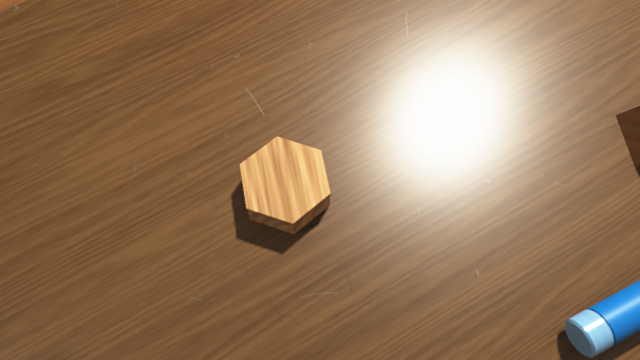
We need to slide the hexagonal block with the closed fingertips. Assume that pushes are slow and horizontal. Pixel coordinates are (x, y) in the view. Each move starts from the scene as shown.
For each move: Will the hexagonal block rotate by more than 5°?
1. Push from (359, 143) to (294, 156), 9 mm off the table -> Yes.
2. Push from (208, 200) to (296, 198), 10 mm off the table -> Yes.
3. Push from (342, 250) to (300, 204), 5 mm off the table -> No.
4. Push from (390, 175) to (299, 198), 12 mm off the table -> Yes.
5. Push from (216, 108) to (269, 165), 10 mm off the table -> No.
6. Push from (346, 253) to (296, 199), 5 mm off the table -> No.
